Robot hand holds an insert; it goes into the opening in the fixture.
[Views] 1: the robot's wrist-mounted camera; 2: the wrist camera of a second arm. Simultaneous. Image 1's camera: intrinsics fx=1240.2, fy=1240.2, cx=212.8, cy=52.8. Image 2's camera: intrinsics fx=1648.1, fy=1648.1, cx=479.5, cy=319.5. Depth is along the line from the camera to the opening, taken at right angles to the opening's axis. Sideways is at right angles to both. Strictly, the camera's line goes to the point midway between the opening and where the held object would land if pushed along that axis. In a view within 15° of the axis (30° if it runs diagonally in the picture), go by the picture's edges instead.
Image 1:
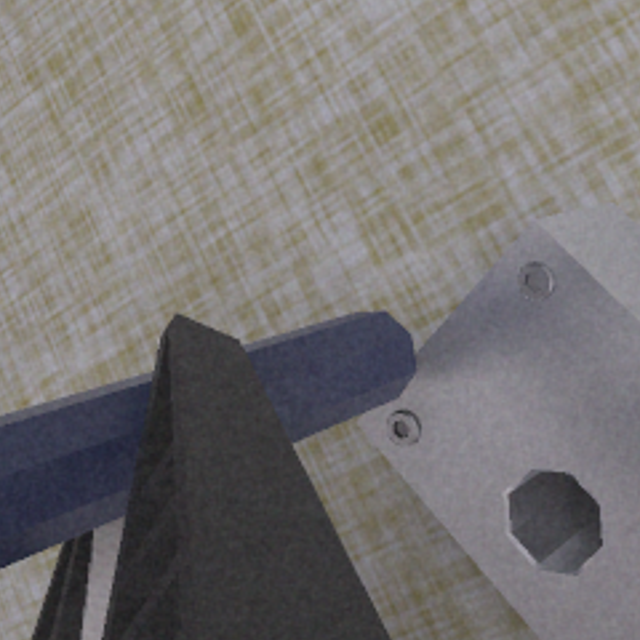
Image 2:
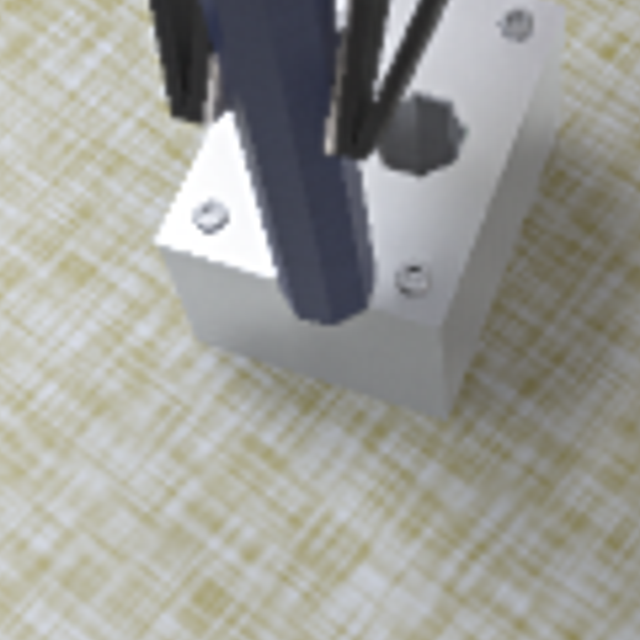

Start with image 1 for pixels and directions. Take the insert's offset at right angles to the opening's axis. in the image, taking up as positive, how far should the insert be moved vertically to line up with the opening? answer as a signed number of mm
-27.7 mm
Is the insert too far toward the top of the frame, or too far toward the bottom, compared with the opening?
Too far toward the top
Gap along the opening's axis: 8.1 mm
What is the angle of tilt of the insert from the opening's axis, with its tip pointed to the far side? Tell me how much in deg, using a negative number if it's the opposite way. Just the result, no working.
0.0
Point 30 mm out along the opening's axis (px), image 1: x=451, y=598
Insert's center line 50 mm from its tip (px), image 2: x=279, y=52
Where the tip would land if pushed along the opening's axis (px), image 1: x=404, y=344
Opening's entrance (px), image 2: x=418, y=133
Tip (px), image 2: x=328, y=282
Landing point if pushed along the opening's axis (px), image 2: x=334, y=311
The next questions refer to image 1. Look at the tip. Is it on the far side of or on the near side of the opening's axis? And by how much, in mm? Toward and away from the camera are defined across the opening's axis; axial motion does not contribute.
Far side, 6.8 mm
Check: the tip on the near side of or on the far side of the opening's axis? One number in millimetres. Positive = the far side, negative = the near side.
+6.8
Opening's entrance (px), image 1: x=552, y=520
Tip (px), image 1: x=376, y=354
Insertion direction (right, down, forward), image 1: [0.58, 0.03, 0.81]
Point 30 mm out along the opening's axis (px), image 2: x=406, y=0
